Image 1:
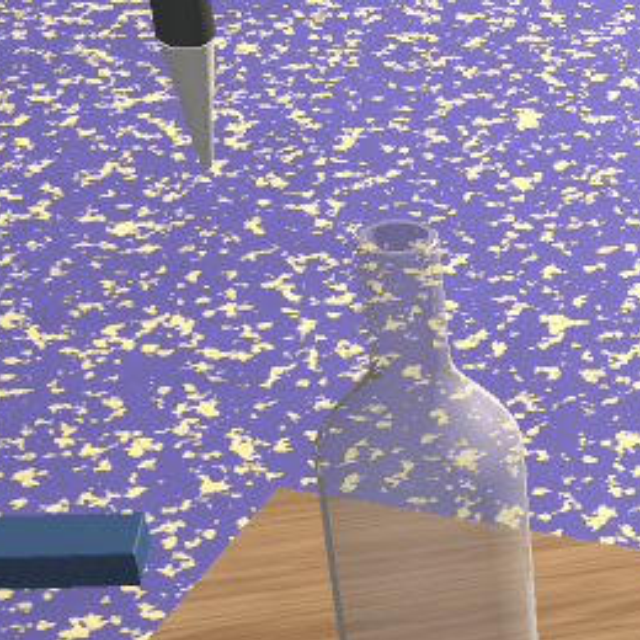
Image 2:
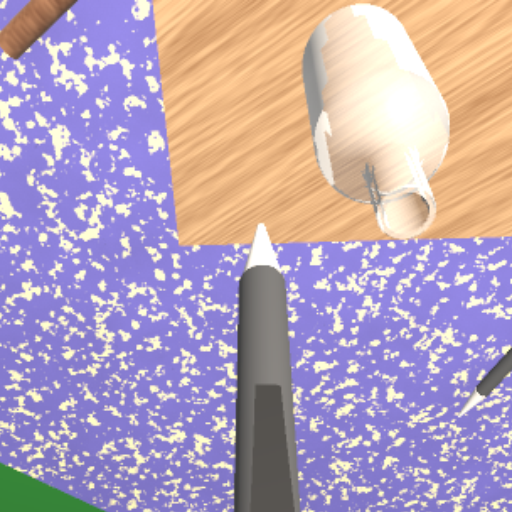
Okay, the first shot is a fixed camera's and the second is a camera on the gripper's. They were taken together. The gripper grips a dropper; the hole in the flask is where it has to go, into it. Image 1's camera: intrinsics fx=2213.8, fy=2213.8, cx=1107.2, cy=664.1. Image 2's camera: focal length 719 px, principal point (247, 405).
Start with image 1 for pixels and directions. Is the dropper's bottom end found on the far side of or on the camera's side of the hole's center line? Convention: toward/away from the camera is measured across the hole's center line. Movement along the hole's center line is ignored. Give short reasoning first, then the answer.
Image 1: leading end at (207, 167), hole at (397, 236)
Image 2: leading end at (260, 226), hole at (406, 213)
Let g be the gap along the axis, d the offset away from image 1's camera, and s the offset to the right in image 1
s ≈ -34.1 mm
In image 1 it looks 15.2 mm out along the axis: 0.89 g + 0.45 d + 0.02 s = 15.2
In image 2 it looks -10.6 mm out along the axis: 0.49 g - 0.87 d - 0.08 s = -10.6
Solving: g = 7.9 mm, d = 19.7 mm
Answer: far side
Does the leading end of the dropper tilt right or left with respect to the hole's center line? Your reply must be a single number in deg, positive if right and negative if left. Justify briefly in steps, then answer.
Leading end at (207, 167)
30 mm back along its center line: (183, 22)
If it were straight, that would be at (183, 22)
The difference has a component of 0.0 px right
At about 5.58 px/mm, that's 0.0 / 5.58 = 0.0 mm
Its rear end leans asin(0.0 / 30) = 0° that way
Answer: 0
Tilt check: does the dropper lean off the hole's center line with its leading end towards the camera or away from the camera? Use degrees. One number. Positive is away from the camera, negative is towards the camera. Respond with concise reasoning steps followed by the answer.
If it were straight, the dropper would be seen about 65° from end-on
It's seen about 65° from end-on
Its rear end leans 65 - 65 = 0°
Answer: 0
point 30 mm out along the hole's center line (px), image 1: (382, 95)
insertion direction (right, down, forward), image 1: [-0.10, 0.79, 0.61]
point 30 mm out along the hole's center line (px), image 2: (426, 273)
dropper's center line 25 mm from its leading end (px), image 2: (262, 278)
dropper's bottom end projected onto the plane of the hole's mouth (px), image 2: (260, 212)
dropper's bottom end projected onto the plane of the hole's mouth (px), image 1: (212, 202)
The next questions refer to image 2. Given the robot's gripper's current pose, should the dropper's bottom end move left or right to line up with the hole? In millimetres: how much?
38.2 mm right
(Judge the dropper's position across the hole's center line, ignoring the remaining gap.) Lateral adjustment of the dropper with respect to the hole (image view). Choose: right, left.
Right
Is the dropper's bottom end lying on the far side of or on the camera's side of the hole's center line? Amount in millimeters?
9.5 mm to the camera's side
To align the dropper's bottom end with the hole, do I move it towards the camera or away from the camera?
away
